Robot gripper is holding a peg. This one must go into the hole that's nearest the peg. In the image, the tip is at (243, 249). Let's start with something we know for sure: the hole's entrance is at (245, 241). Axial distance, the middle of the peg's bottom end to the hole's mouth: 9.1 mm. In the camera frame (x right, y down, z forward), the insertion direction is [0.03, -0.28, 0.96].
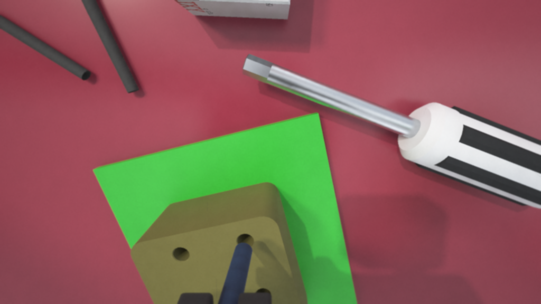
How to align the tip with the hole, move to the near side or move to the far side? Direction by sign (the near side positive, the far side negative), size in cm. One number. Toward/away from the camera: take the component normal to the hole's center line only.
-0.37
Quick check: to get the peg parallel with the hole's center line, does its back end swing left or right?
Right
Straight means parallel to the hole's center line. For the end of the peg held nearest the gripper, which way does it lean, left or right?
left
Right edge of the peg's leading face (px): (252, 251)
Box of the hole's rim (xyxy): [237, 234, 253, 248]
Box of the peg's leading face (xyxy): [235, 242, 252, 257]
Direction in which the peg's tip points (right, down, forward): [0.06, -0.26, 0.96]
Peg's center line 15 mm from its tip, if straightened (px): (236, 286)
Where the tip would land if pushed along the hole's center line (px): (247, 233)
